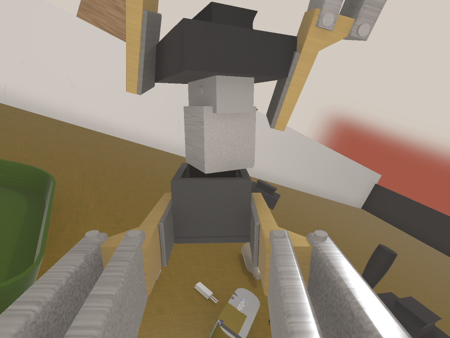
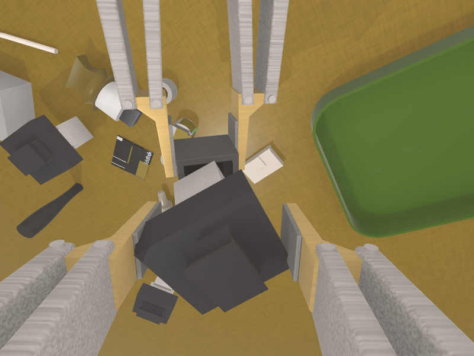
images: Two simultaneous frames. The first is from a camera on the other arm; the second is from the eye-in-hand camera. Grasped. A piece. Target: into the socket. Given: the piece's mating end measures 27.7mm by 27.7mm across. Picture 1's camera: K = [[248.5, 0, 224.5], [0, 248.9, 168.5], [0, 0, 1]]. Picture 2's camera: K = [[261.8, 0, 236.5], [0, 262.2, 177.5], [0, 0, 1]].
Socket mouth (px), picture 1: [212, 170]
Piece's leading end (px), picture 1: [218, 165]
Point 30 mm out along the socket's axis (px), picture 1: [211, 113]
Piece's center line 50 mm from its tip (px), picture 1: [217, 65]
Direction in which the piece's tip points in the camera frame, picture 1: [0.00, 0.97, 0.24]
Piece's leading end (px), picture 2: [204, 187]
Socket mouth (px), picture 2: [209, 183]
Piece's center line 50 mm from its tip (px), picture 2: [219, 244]
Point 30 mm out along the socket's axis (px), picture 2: [218, 213]
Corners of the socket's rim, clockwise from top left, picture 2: [185, 167], [231, 161], [231, 198], [189, 204]
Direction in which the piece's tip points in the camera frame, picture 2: [-0.24, -0.50, 0.83]
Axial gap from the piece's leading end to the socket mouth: 3 mm
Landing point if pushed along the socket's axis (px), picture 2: [204, 185]
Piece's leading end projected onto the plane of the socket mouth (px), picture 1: [218, 169]
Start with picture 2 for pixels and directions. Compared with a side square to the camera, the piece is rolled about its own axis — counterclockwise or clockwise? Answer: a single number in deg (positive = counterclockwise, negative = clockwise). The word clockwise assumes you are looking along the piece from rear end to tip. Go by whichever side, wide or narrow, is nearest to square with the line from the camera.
17
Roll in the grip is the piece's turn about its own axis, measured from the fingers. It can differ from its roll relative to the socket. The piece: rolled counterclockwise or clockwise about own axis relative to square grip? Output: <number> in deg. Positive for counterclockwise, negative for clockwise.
27
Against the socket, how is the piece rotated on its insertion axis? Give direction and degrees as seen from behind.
Anticlockwise 25°
